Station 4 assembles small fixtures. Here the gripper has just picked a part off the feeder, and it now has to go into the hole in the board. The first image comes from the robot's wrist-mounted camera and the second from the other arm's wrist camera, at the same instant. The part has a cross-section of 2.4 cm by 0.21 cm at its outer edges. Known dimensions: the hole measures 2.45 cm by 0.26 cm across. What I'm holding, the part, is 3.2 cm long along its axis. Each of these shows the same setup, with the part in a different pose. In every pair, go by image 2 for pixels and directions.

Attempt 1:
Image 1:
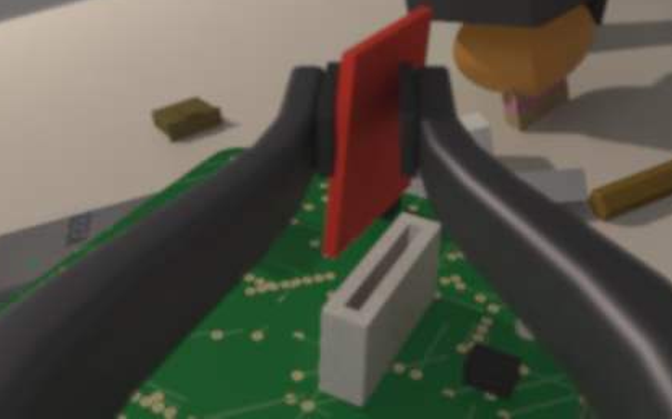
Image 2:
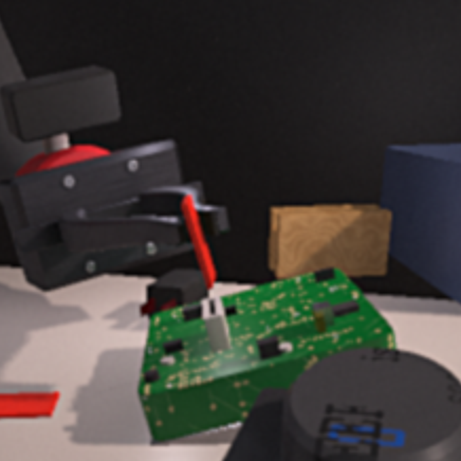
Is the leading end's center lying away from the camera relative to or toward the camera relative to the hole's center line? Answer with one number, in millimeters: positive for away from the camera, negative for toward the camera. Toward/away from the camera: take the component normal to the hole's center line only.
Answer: +2.4
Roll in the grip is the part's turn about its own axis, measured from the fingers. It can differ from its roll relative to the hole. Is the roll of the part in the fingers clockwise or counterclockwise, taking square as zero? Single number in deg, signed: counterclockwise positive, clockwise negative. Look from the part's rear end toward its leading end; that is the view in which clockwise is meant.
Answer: -29
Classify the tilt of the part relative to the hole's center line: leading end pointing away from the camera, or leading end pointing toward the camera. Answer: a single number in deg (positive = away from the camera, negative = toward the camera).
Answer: 0
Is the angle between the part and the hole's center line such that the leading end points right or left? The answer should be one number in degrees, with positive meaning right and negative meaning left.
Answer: +3

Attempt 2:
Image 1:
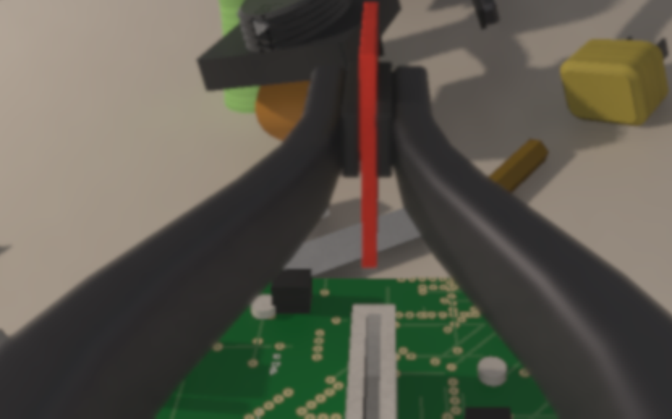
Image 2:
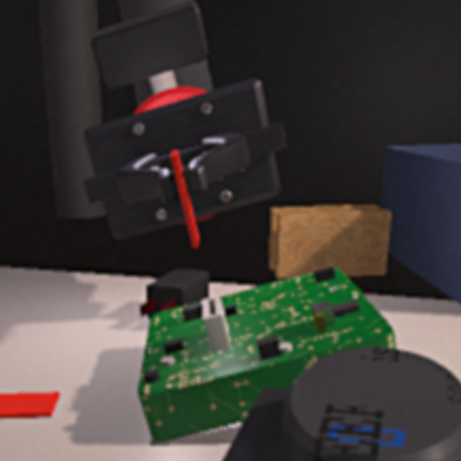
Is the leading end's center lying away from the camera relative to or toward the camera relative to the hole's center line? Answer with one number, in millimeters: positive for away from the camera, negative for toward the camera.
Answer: 0.0
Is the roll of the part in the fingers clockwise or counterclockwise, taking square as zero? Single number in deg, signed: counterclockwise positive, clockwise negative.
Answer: 0
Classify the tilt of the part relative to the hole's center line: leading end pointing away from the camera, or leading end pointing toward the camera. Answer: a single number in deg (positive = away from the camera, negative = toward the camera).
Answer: 0
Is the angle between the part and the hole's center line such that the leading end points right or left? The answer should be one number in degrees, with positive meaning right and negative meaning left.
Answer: 0

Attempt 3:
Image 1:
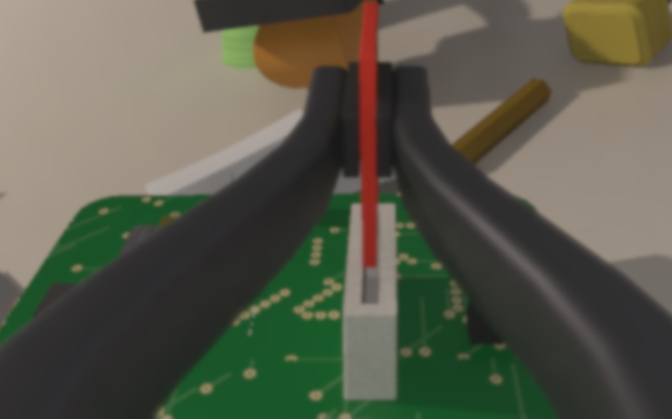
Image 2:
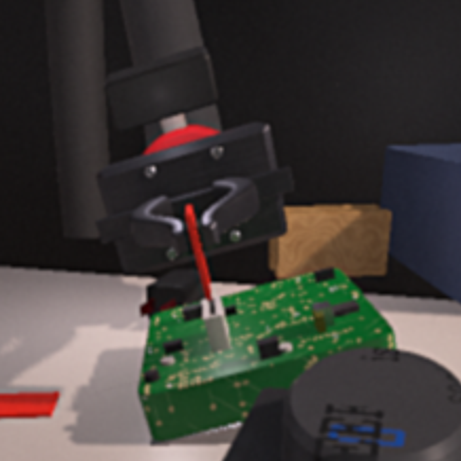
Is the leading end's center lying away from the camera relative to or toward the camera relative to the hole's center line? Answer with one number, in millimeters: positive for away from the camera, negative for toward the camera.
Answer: 0.0
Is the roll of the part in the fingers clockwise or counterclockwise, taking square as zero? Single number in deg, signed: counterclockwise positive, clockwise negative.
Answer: 0
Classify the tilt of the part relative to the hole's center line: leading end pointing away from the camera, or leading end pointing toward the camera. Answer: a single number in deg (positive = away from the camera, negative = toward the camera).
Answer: 0
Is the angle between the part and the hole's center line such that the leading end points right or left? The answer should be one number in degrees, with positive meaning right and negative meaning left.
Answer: 0

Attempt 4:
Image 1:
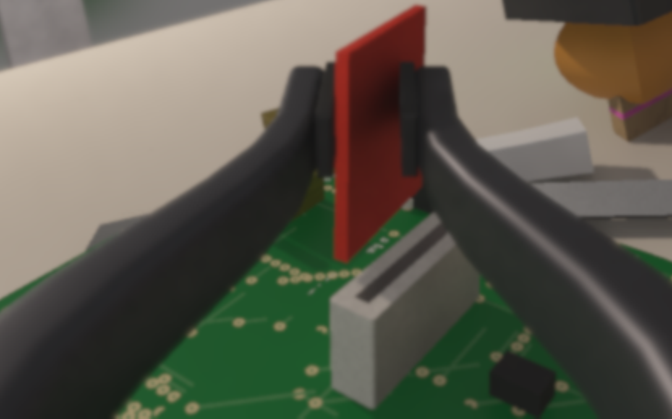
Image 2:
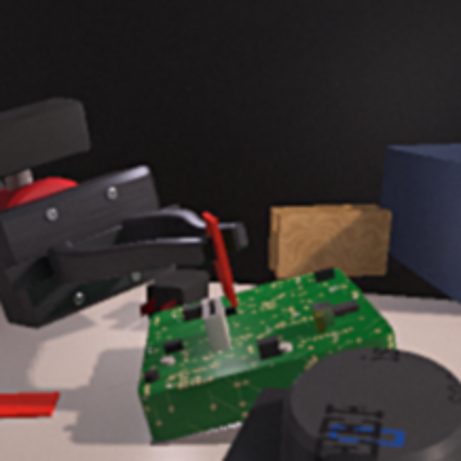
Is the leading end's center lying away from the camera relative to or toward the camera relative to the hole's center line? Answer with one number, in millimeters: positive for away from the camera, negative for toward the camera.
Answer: -3.3
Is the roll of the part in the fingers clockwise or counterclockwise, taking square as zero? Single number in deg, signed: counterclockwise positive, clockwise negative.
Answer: -28
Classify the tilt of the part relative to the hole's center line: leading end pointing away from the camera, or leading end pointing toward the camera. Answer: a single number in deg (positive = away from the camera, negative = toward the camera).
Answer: 0
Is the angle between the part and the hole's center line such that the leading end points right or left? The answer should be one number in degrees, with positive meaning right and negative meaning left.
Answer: +1

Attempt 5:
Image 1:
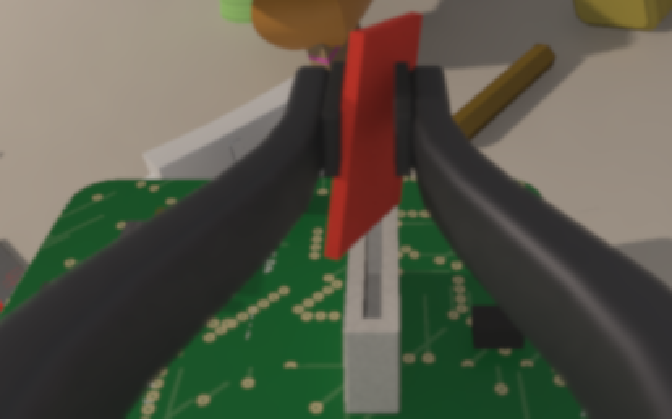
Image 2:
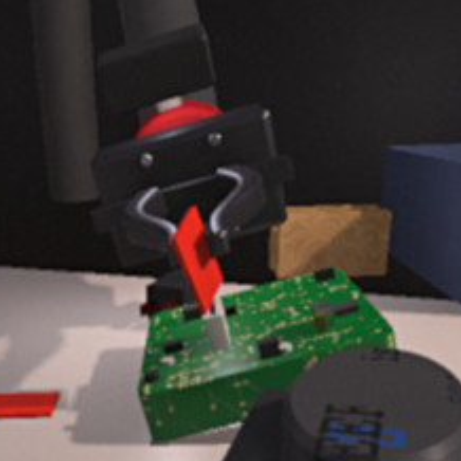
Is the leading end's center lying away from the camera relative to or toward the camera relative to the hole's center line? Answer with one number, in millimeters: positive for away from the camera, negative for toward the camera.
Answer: -2.1
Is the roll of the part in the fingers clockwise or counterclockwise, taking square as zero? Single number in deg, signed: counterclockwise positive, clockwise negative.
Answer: -22
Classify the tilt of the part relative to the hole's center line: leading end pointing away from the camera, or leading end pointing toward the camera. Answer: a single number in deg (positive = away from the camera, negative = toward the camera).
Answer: +13
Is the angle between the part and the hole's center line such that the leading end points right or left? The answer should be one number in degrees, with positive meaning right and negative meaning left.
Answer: +7
